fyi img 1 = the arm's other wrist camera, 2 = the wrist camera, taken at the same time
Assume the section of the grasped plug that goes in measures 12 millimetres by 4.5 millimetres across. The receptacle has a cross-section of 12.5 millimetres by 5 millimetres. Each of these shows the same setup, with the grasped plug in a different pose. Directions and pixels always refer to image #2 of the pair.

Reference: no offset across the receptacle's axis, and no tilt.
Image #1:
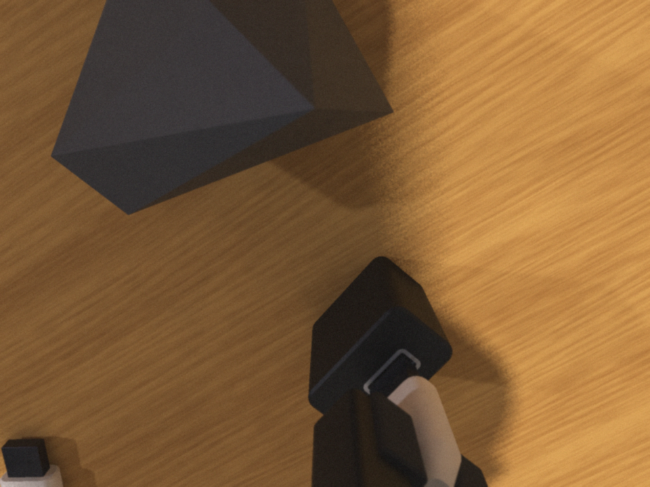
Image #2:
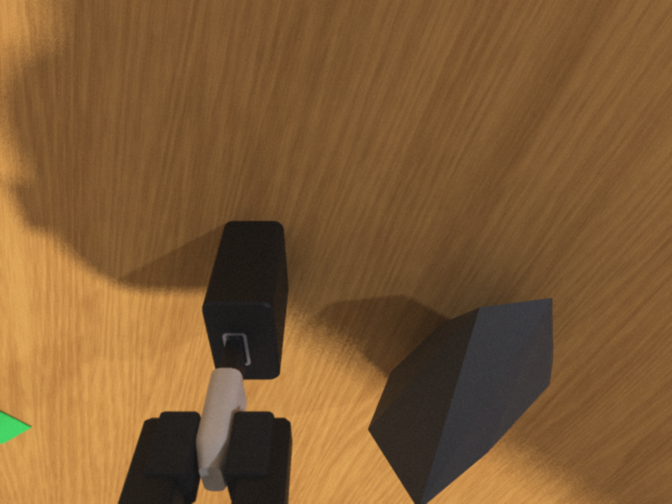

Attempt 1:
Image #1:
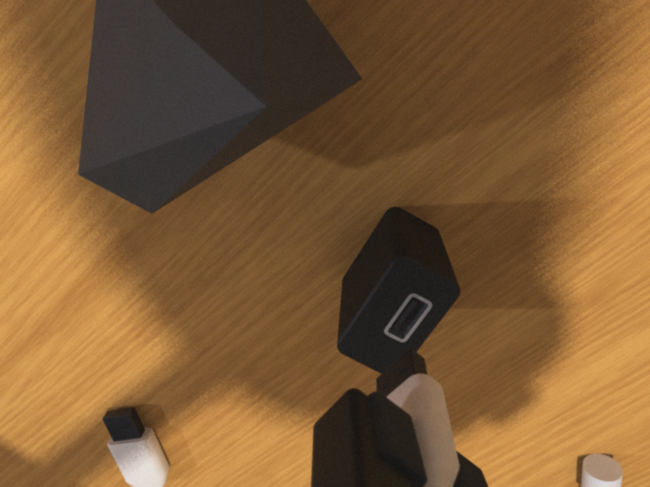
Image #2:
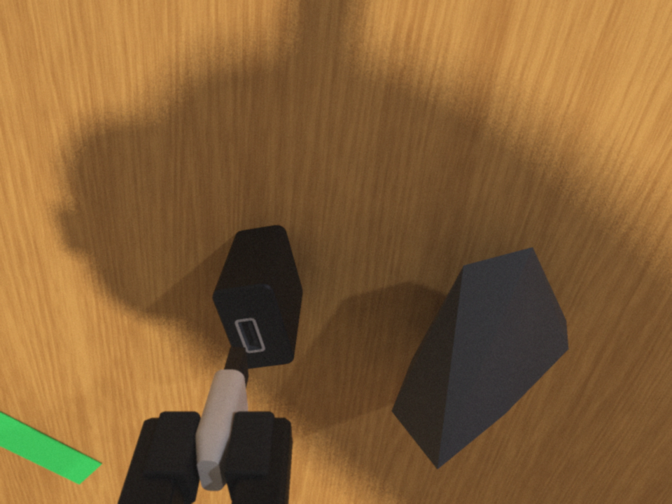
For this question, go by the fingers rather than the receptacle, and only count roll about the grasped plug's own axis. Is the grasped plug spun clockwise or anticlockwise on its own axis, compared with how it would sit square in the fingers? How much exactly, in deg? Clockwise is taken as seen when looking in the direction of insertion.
0 degrees

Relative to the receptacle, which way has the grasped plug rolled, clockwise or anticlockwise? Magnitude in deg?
11 degrees clockwise

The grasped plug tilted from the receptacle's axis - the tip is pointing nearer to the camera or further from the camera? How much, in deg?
0 degrees

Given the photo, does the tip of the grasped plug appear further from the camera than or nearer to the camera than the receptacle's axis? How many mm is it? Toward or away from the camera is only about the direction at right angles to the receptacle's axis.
4.4 mm nearer

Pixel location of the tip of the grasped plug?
(239, 361)

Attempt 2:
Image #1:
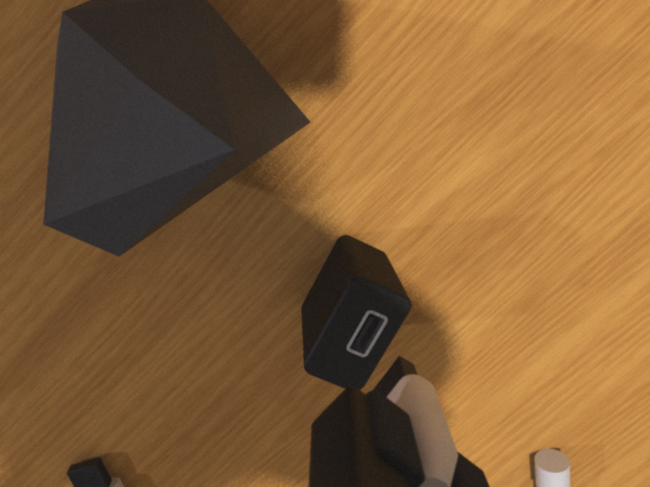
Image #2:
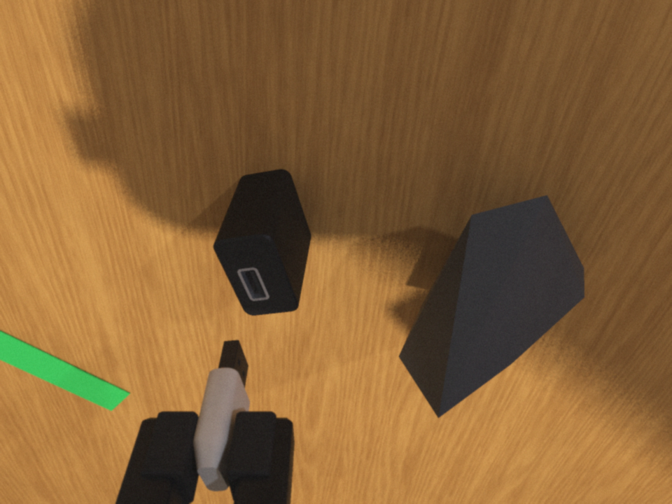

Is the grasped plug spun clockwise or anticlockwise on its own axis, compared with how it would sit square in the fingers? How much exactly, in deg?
8 degrees anticlockwise

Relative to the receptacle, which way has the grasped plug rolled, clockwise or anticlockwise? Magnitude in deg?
6 degrees clockwise

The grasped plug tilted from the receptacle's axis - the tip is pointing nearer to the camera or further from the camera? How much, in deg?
2 degrees further

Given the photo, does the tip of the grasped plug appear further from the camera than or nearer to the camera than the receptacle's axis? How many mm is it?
3.1 mm further

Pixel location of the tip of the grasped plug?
(236, 353)

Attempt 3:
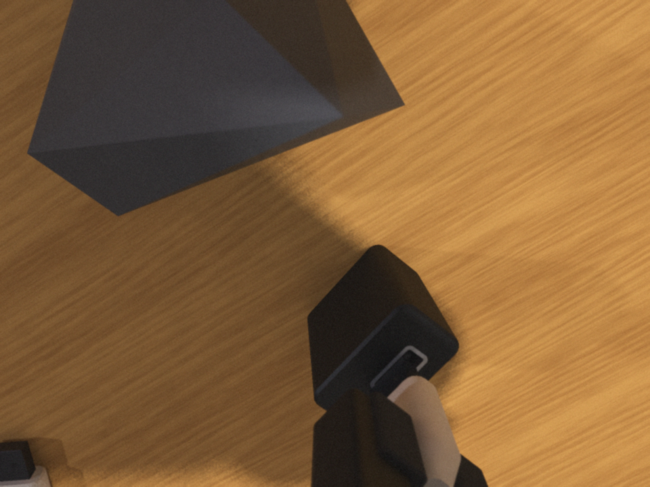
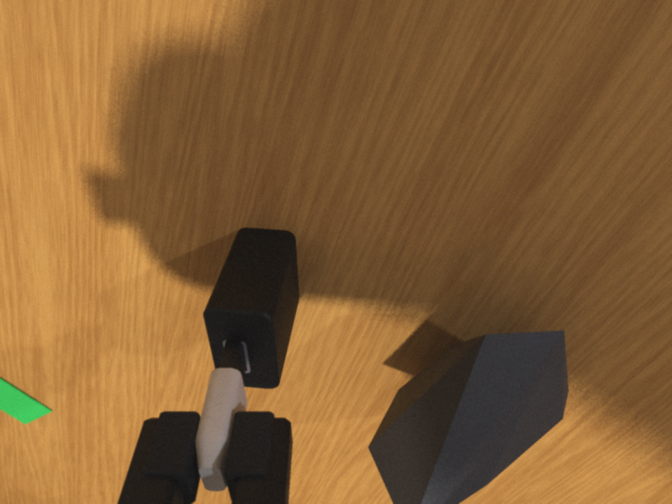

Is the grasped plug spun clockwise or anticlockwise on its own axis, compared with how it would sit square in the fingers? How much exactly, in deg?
1 degree anticlockwise

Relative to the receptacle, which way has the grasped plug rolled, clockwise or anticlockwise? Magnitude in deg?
1 degree anticlockwise

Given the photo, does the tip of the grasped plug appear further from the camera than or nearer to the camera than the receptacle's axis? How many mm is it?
2.1 mm nearer

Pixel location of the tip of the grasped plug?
(236, 353)
